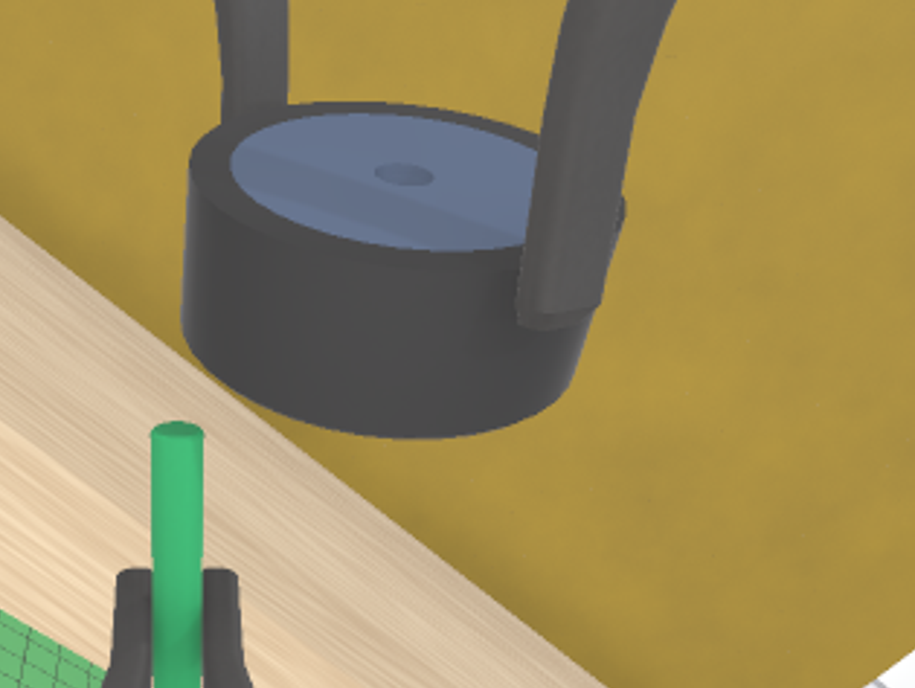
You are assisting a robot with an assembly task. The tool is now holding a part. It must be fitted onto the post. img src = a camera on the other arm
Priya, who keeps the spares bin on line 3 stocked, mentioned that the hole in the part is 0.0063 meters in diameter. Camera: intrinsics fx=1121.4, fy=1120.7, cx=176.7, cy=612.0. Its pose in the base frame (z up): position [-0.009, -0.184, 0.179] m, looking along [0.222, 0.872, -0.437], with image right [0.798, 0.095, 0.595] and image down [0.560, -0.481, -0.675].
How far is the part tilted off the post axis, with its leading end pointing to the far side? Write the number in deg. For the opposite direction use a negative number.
13
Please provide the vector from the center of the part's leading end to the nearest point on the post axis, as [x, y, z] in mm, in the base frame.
[-17.6, -11.7, -13.1]
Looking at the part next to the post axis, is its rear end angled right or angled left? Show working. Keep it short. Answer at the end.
Leading end at (374, 334)
10 mm back along its center line: (389, 252)
If it were straight, that would be at (382, 245)
The difference has a component of 6.2 px right
At about 9.11 px/mm, that's 6.2 / 9.11 = 0.7 mm
Its rear end leans asin(0.7 / 10) = 4° that way, so its leading end points left
Final answer: Right
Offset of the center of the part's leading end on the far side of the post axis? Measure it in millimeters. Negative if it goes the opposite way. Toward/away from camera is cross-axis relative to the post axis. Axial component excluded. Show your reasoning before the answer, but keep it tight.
Leading end at (374, 334), post at (177, 428)
Gap along the axis ≈ 8.1 mm
Pushed straight on, it lands at (369, 401)
Its miss has a component of 32.7 px to the far side
Scale that way ≈ 2.82 px/mm
Offset = 32.7 / 2.82 = 11.6 mm
Final answer: 11.6
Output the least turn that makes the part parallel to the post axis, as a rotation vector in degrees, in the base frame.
[-11, -4, -8]
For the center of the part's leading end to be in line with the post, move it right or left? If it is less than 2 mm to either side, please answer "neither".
Left
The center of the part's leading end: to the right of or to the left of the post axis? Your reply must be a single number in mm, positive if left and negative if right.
-22.0
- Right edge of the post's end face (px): (200, 429)
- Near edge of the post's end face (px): (175, 436)
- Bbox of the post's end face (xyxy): [154, 421, 200, 436]
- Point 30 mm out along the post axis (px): (177, 140)
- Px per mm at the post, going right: 8.9
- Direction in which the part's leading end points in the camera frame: [-0.05, 0.74, 0.67]
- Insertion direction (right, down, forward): [0.00, 0.88, 0.48]
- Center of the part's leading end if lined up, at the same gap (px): (177, 357)
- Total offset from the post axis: 24.9 mm
